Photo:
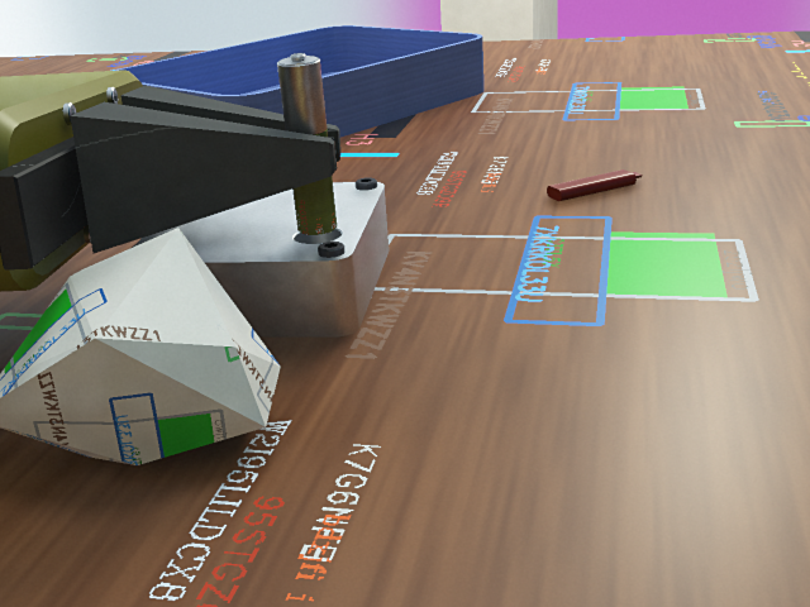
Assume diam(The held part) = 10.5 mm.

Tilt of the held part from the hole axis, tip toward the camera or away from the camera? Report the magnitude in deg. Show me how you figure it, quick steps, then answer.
If it were straight, the held part would be seen about 71° from end-on
It's seen about 69° from end-on
Its top leans 71 - 69 = 2° toward the camera, so its tip points away from the camera
So: away, 2 degrees
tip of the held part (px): [317, 228]
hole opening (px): [317, 235]
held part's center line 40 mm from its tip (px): [300, 76]
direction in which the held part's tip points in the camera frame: [0.07, 0.89, 0.45]
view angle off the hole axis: 71 degrees
